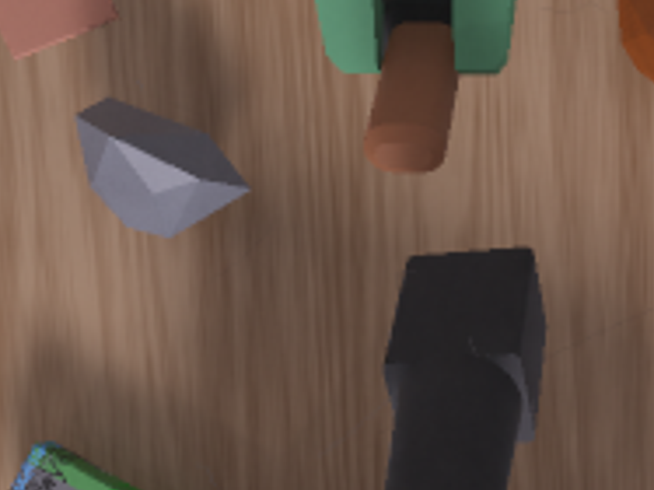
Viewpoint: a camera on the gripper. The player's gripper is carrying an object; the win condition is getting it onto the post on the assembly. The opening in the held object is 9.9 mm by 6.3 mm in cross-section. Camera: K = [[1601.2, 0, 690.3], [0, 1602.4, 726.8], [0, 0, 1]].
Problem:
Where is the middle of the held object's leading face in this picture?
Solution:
[478, 293]

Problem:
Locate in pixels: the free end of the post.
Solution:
[403, 155]

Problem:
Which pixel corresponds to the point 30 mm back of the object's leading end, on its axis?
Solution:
[453, 441]

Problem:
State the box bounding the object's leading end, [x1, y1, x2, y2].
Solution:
[405, 244, 548, 339]

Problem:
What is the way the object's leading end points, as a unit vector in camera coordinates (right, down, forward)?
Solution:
[0.00, -0.72, 0.69]

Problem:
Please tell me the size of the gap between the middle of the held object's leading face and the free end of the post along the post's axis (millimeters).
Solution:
6.4 mm

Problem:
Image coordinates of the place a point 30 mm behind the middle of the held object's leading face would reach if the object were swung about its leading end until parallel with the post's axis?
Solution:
[456, 451]

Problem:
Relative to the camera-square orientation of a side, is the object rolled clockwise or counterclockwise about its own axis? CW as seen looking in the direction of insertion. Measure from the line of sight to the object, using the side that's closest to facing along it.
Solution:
counterclockwise

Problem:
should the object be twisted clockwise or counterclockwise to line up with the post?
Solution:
clockwise

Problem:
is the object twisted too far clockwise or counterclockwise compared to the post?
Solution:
counterclockwise

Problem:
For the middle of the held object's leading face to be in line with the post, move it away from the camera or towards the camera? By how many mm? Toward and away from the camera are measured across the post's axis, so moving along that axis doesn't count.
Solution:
towards, 12.0 mm

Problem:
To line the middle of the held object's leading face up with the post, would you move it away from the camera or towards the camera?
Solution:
towards

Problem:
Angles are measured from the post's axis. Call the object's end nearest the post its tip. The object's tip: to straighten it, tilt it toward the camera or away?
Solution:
Toward, by 2°.

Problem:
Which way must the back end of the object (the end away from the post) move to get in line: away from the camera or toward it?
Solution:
Away from the camera

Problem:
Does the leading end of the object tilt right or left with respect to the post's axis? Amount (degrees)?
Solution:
right, 1°

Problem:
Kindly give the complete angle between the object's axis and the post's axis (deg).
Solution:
3°
